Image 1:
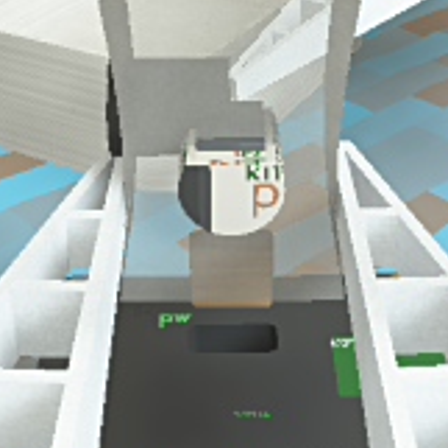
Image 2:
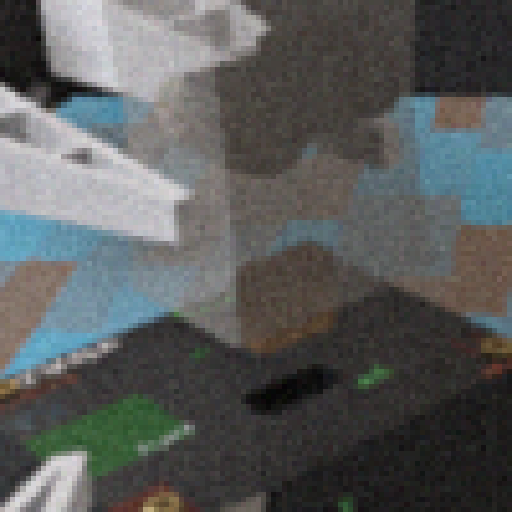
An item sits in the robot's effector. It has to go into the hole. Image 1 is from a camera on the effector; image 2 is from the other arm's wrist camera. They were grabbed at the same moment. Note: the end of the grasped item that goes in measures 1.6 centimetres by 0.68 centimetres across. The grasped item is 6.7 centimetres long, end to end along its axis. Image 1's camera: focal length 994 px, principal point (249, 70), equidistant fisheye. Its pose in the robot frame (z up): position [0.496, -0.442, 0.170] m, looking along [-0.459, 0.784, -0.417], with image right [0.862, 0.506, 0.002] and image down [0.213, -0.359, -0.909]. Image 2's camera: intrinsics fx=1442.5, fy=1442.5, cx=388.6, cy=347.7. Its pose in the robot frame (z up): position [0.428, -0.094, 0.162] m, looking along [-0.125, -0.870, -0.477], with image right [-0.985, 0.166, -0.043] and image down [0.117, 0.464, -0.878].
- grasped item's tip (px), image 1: (232, 296)
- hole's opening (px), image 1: (232, 338)
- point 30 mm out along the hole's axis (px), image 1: (231, 214)
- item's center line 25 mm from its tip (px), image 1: (231, 188)
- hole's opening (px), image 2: (293, 388)
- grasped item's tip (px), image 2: (289, 333)
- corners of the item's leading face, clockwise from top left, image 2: (241, 342), (312, 312), (336, 324), (264, 355)
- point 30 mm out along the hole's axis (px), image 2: (279, 227)
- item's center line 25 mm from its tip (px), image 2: (277, 195)
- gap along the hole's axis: 10.7 mm
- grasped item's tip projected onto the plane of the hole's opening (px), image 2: (294, 388)
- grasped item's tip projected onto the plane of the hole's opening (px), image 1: (232, 338)
